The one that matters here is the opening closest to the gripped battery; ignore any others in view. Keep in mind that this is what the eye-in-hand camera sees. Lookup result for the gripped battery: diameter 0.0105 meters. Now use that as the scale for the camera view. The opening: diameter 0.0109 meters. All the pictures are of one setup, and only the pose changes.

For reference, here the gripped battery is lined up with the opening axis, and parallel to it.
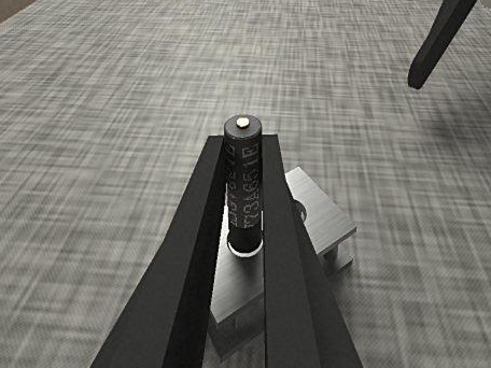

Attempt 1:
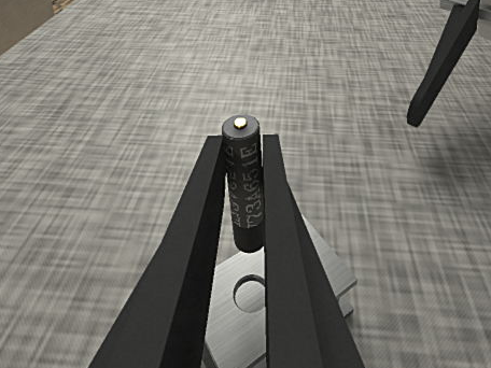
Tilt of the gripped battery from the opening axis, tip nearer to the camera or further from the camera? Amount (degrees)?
0°
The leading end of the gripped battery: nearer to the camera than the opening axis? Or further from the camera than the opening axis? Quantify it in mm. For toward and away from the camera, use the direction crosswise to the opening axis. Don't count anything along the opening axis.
2.5 mm further
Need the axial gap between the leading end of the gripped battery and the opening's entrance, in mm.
22.2

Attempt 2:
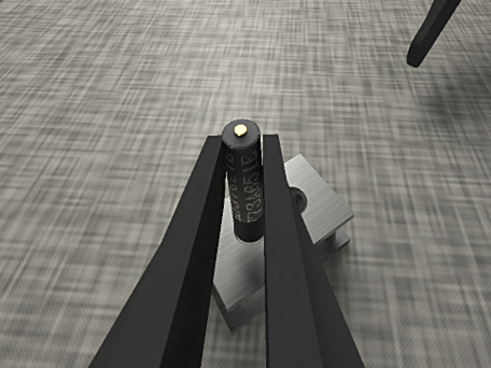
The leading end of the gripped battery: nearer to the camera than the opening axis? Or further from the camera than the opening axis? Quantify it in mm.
4.1 mm nearer
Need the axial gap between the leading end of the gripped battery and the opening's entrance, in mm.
7.6
